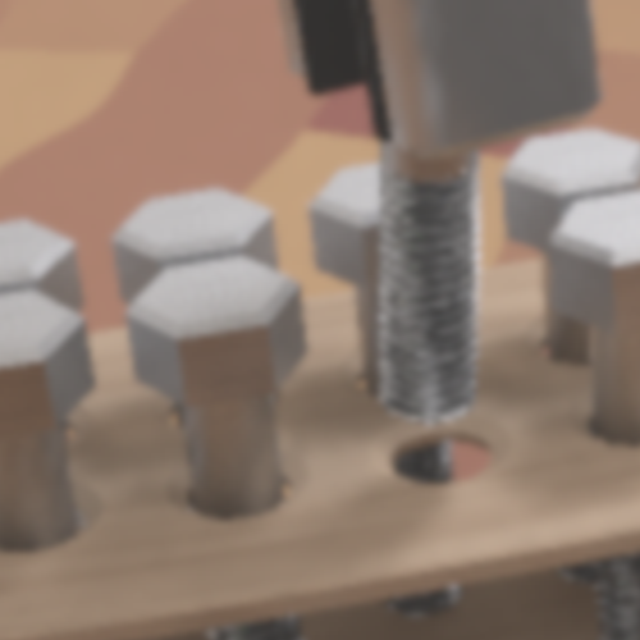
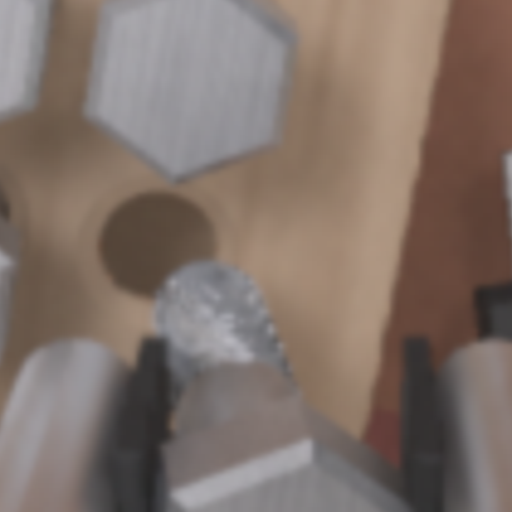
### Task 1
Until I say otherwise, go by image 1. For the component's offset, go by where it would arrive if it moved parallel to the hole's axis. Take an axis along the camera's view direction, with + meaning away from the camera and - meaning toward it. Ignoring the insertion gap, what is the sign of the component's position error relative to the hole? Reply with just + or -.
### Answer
-

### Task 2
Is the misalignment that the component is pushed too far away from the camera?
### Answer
No

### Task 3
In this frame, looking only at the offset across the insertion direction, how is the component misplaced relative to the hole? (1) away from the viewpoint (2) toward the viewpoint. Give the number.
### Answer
2

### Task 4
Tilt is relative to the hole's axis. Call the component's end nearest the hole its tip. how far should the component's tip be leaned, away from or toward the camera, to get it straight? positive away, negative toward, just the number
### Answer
-4°

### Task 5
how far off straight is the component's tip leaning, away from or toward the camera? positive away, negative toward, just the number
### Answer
+4°

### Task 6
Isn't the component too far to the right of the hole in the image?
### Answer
No

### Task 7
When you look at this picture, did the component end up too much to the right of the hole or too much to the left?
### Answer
left

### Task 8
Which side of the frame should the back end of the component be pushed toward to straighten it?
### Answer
Left
